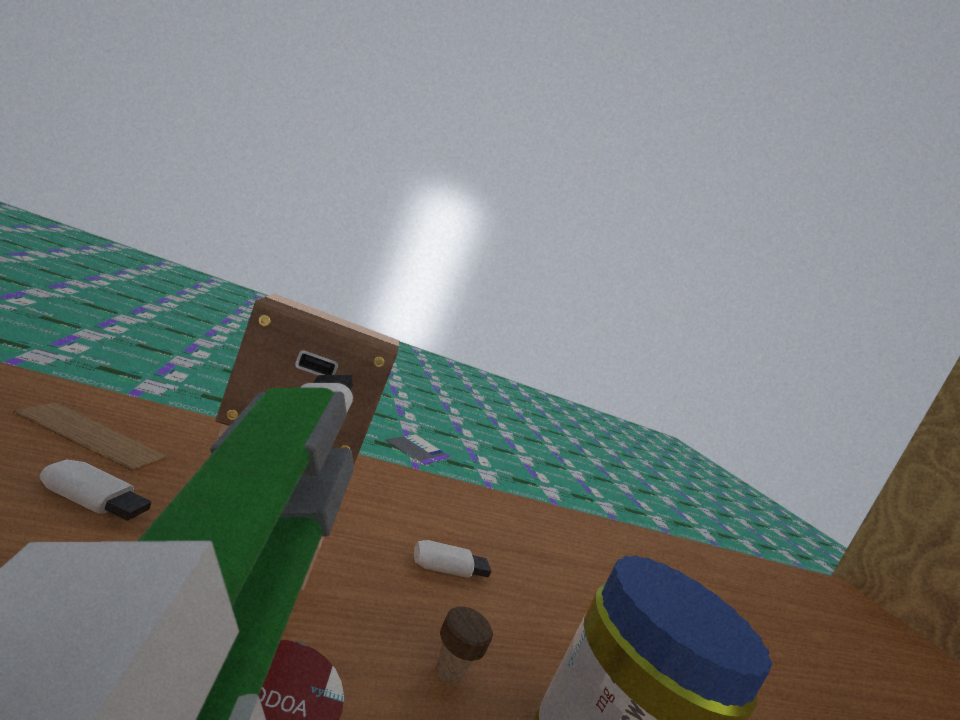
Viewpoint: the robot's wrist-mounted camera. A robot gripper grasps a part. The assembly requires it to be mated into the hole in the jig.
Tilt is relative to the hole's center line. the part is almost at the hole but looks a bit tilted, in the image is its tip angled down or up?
its tip is angled up.

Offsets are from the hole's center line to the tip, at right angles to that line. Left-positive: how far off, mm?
-8.1 mm

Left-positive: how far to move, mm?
8.1 mm

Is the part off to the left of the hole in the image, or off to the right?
It's off to the right.

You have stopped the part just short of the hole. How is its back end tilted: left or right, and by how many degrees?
Left, 8.8°

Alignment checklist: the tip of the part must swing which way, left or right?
left

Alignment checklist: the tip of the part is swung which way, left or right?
right

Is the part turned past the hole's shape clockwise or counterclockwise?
counterclockwise

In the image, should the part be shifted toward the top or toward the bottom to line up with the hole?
Toward the top
